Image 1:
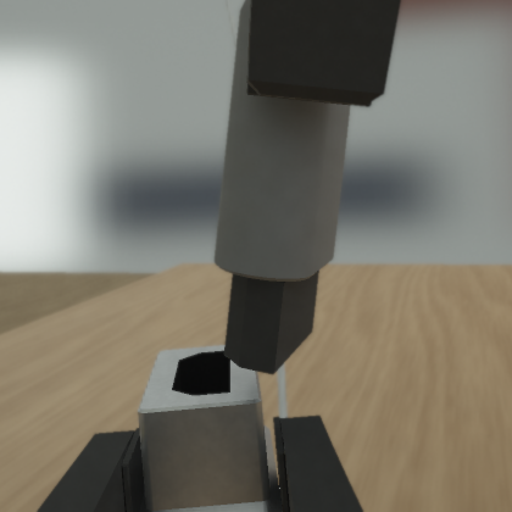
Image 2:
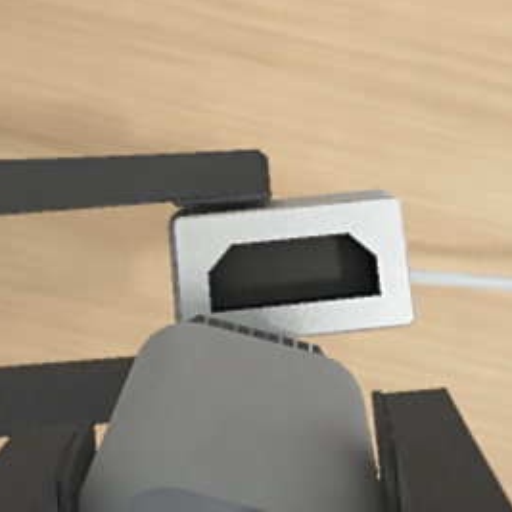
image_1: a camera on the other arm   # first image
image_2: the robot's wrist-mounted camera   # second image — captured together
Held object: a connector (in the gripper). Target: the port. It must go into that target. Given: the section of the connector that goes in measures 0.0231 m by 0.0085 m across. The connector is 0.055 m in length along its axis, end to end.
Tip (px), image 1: (267, 346)
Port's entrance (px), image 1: (202, 371)
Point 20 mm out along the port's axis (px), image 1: (191, 247)
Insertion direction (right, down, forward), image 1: [0.09, 1.00, -0.02]
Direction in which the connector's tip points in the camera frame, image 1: [-0.10, 0.99, 0.04]
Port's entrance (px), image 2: (293, 271)
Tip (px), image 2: (251, 361)
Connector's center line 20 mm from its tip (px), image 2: (245, 417)
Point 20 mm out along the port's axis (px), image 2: (301, 276)
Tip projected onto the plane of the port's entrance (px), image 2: (250, 357)
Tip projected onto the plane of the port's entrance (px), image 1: (270, 378)
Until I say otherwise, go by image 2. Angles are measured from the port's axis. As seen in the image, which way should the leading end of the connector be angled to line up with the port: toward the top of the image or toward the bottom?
bottom
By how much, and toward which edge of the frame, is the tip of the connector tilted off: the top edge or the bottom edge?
11° toward the top edge
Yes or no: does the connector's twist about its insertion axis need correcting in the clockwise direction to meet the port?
No
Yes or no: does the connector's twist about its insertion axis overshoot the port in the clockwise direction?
Yes
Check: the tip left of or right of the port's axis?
Left
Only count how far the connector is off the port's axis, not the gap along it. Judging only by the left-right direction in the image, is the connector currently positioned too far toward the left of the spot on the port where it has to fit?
Yes
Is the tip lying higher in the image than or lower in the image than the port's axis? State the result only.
Lower
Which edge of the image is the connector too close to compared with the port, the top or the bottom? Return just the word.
bottom
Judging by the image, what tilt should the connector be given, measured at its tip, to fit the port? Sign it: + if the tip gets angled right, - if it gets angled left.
-2°
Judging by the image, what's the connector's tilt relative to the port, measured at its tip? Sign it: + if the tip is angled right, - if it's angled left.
2°
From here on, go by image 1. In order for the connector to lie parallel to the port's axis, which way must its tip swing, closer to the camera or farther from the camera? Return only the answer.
Closer
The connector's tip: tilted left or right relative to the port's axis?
Left
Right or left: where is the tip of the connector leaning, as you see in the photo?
left
